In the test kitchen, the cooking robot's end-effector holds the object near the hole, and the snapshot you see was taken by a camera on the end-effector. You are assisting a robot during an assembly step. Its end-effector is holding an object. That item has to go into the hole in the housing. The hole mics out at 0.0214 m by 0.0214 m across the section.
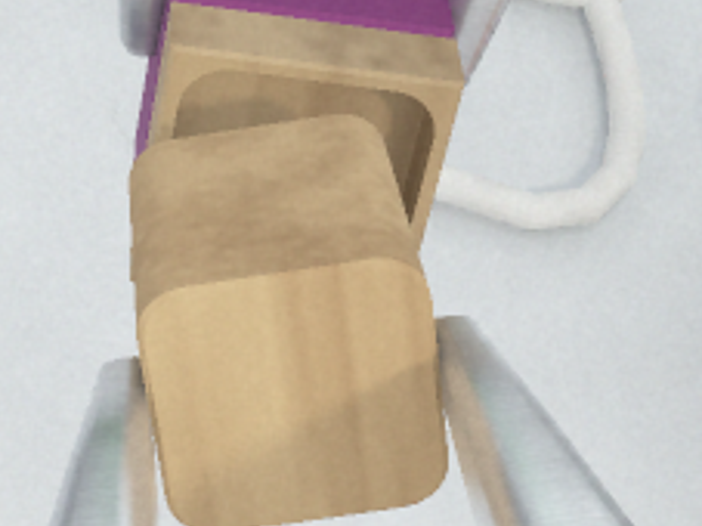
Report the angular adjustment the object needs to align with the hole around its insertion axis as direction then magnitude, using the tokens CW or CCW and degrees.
CW 17

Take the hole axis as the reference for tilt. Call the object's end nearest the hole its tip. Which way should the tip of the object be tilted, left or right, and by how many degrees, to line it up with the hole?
Right, 3 degrees

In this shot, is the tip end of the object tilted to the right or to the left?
It's tilted to the left.

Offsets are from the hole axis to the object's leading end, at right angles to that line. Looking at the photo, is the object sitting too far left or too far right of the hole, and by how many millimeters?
Too far left, 2.3 mm

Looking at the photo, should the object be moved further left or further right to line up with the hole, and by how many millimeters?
Further right, 2.3 mm

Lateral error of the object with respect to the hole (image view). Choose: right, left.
Left

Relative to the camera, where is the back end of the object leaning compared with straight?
Toward the camera
